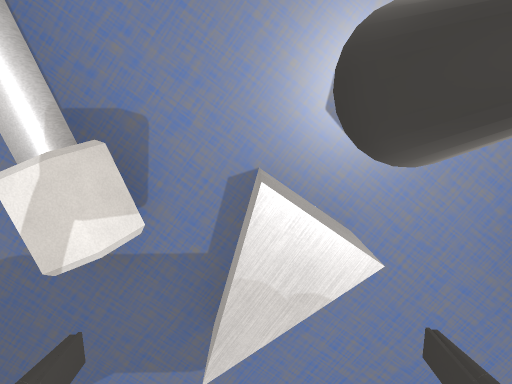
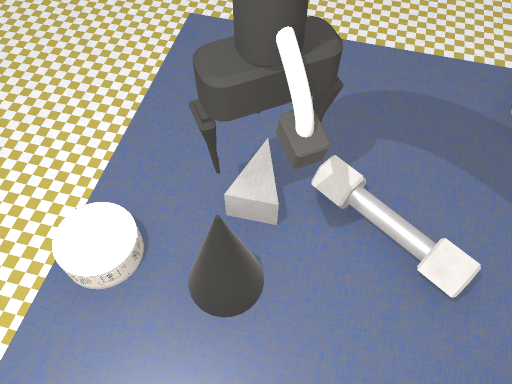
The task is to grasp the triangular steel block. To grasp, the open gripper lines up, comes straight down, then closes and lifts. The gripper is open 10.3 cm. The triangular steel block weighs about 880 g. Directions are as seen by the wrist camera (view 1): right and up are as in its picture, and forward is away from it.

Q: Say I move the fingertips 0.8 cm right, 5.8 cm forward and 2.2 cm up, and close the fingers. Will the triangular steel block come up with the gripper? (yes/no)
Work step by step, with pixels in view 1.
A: Open fingertips: [163, 244] and [377, 242]
Their height above the table: 1.4 cm
Way in: clear.
The fingers overlap it by 3.0 cm from their tips.
Width at the pads: 5.8 cm
Once gripped, the pads press on it about 5° from head-on.
Weight: about 880 g
Center of mass: [277, 260], 1.4 cm horizontally from the middle of where it's gripped
The pads can hold that.
Answer: yes

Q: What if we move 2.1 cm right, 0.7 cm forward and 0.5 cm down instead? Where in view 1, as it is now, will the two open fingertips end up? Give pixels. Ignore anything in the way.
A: [161, 353] and [478, 348]

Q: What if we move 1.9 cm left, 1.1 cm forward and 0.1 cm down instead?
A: [46, 334] and [350, 330]
